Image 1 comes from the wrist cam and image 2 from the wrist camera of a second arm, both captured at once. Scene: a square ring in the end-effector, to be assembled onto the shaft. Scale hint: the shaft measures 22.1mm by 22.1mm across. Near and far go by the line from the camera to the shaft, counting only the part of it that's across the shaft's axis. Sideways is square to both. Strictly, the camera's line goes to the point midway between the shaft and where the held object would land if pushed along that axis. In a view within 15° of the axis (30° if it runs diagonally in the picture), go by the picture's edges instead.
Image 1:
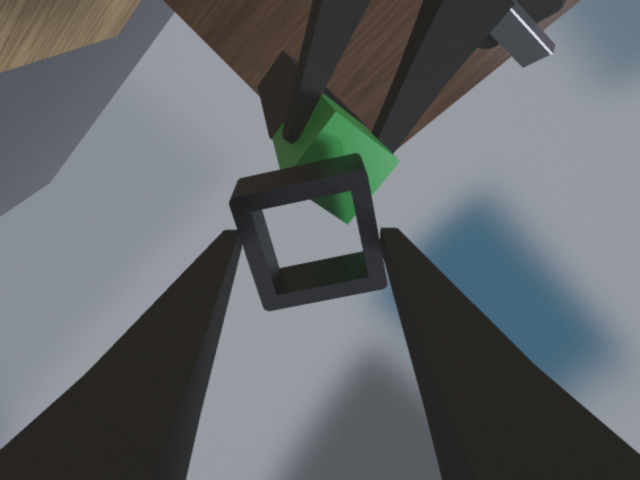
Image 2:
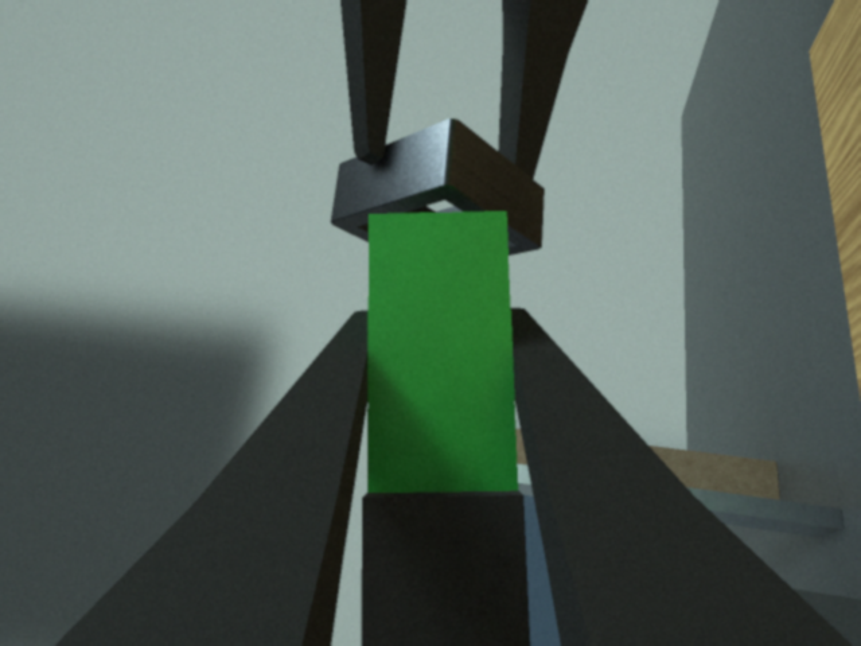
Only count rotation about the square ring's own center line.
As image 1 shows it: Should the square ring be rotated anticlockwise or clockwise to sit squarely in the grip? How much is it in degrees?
12° clockwise
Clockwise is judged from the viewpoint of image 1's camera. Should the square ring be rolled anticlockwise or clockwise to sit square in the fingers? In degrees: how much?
12° clockwise
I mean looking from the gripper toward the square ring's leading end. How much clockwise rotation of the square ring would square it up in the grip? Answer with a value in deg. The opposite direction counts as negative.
12
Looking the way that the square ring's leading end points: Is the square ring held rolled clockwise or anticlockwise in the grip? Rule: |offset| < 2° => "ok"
Anticlockwise
